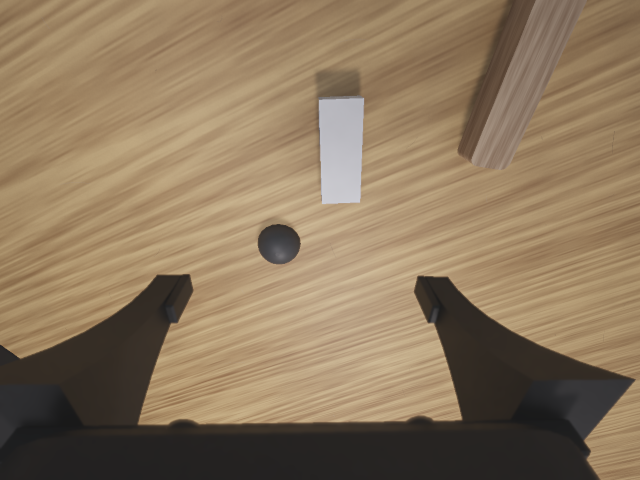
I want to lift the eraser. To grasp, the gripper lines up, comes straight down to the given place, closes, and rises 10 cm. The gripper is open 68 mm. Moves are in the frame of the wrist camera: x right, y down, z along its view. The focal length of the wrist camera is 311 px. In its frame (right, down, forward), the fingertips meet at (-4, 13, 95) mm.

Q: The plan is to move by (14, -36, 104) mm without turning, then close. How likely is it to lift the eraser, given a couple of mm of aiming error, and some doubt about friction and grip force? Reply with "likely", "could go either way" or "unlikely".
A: could go either way

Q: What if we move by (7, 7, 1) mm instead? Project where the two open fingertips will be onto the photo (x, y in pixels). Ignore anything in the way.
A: (215, 306) and (435, 306)

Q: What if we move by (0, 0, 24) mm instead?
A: (218, 273) and (396, 274)

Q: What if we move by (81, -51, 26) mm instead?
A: (430, 140) and (600, 144)

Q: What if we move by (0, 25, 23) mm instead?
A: (217, 339) and (396, 339)
